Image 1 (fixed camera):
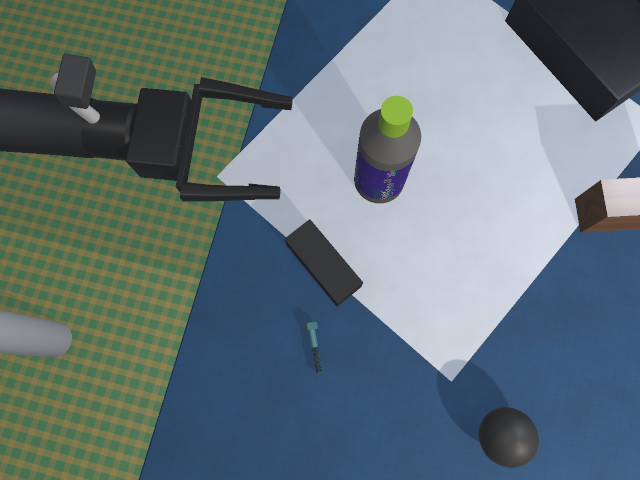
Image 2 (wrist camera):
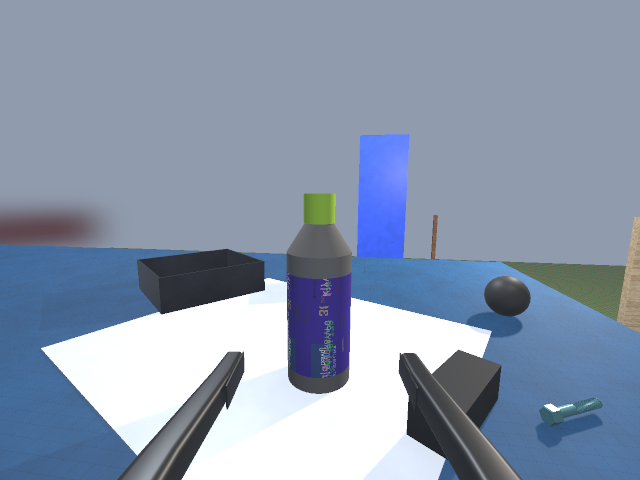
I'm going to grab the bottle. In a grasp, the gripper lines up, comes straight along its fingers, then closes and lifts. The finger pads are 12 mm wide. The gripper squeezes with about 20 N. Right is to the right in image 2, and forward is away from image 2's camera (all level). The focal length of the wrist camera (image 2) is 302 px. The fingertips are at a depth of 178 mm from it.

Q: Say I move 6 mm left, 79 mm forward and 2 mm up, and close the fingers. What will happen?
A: It slips out as the fingers close.
